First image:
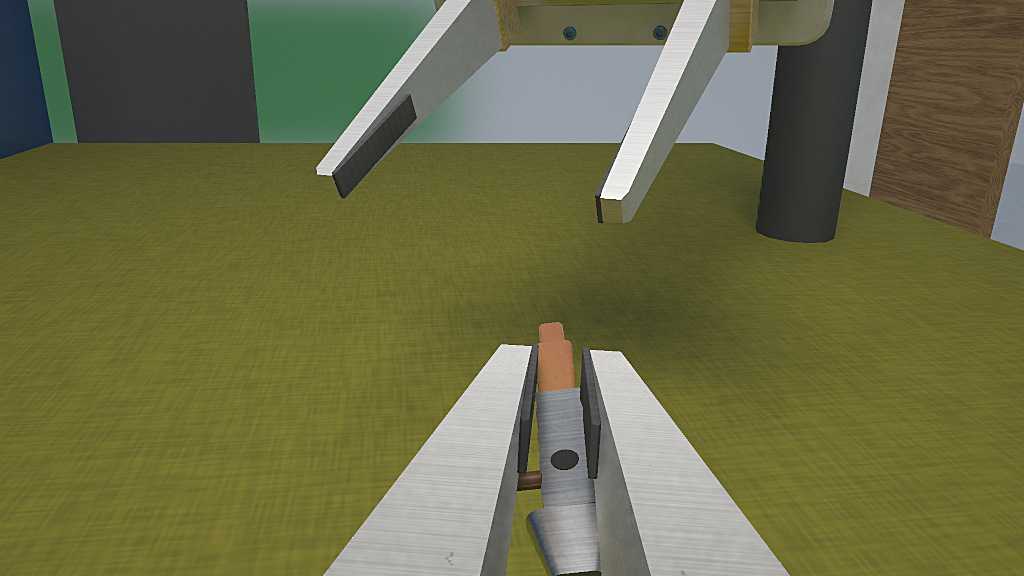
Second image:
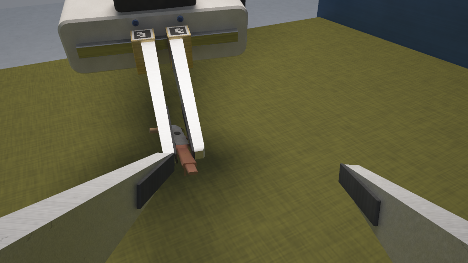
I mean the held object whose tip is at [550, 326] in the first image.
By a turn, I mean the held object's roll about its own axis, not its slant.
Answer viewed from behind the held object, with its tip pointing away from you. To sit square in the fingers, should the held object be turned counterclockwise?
No
